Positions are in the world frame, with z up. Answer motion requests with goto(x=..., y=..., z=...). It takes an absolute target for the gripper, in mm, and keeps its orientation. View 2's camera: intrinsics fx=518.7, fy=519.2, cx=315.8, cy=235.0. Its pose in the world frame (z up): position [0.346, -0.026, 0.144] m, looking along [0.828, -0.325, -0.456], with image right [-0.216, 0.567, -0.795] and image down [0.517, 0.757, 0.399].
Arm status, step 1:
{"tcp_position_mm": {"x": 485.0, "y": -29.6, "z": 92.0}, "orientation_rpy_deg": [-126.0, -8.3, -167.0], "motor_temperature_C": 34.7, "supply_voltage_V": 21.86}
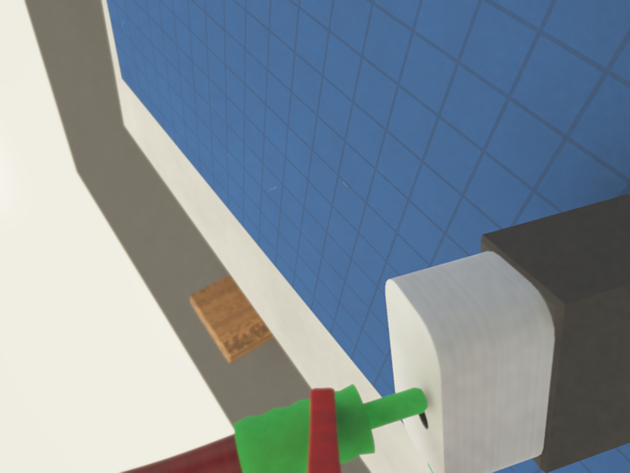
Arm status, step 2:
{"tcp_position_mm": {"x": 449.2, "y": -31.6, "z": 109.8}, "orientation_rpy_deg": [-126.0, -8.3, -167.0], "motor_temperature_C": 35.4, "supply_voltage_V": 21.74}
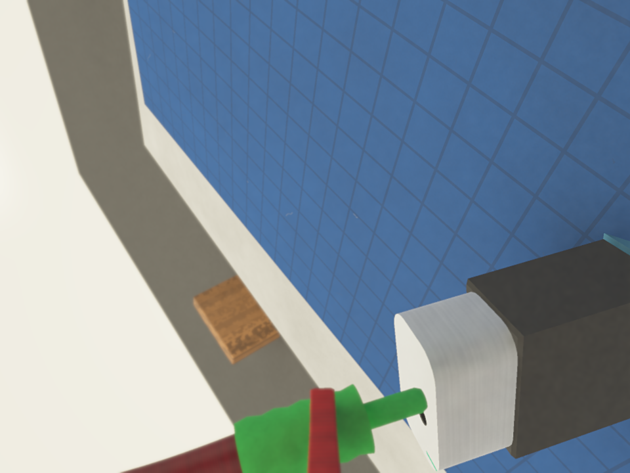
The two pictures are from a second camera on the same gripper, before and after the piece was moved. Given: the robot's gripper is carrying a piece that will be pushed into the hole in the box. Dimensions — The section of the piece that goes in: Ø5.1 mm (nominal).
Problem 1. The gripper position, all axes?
{"x": 449.2, "y": -31.6, "z": 109.8}
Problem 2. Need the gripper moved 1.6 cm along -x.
goto(x=433.2, y=-31.6, z=109.8)
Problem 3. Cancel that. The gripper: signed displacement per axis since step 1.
{"x": -35.8, "y": -2.0, "z": 17.8}
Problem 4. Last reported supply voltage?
21.74 V
